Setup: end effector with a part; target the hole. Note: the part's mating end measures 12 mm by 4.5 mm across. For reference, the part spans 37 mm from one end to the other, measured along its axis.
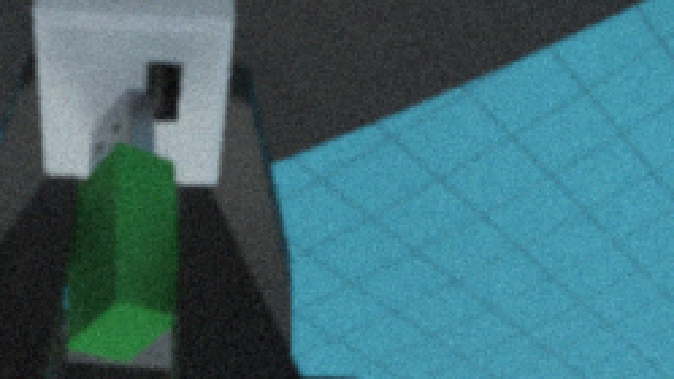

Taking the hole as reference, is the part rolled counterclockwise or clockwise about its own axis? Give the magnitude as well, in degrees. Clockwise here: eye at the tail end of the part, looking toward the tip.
clockwise, 29°

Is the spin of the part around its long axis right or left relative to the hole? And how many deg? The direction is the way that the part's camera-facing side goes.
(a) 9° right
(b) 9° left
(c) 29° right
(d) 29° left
c

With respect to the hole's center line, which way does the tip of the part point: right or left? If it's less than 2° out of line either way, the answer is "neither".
left

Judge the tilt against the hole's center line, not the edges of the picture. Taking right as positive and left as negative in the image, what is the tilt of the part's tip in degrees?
-5°

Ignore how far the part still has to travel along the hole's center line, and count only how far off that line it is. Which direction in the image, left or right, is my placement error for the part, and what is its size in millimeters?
Left, 6 mm

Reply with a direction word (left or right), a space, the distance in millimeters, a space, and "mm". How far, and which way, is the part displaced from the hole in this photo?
left 6 mm

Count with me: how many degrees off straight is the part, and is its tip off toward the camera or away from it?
3 degrees, toward the camera.

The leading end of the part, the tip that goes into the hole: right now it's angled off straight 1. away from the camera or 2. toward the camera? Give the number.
2

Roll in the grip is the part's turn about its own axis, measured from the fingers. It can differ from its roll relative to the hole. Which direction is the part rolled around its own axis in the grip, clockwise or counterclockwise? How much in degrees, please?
clockwise, 26°

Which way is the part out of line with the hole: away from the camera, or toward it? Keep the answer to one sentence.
It is out of line away from the camera.
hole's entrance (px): (164, 93)
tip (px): (121, 114)
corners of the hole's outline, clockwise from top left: (148, 61), (182, 63), (179, 123), (146, 121)
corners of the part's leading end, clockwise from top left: (128, 85), (154, 95), (115, 141), (89, 132)
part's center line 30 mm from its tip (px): (122, 285)
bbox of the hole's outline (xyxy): [146, 61, 182, 123]
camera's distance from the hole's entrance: 14.2 cm
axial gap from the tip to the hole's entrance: 0 mm
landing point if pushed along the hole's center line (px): (121, 112)
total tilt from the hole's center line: 6°
